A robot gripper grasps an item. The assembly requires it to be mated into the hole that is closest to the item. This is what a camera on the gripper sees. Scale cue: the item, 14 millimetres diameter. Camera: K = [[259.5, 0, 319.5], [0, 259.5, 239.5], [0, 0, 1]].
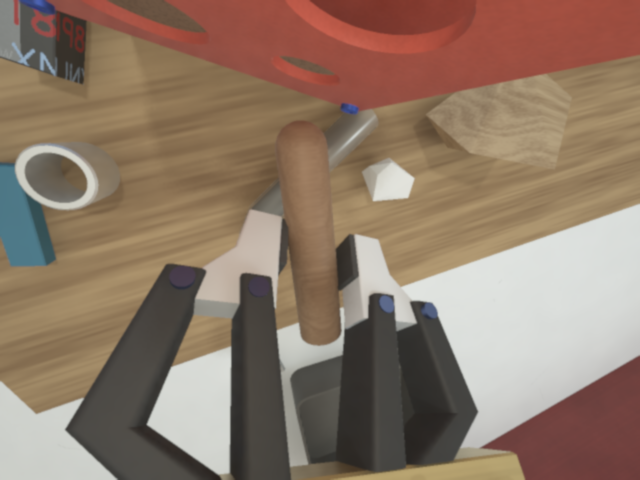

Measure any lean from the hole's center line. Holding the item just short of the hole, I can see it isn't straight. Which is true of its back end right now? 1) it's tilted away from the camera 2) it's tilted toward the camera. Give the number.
2

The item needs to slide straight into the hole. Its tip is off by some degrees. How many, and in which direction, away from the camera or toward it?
2.2 degrees, away from the camera.

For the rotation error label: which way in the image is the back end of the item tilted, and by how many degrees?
Right, 19.1°
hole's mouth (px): [306, 72]
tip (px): [298, 121]
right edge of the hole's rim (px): [338, 82]
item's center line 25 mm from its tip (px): [308, 215]
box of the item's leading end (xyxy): [293, 120, 303, 122]
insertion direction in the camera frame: [0.24, -0.92, -0.30]
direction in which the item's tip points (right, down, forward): [-0.09, -0.95, -0.31]
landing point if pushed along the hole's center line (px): [308, 73]
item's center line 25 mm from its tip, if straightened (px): [279, 213]
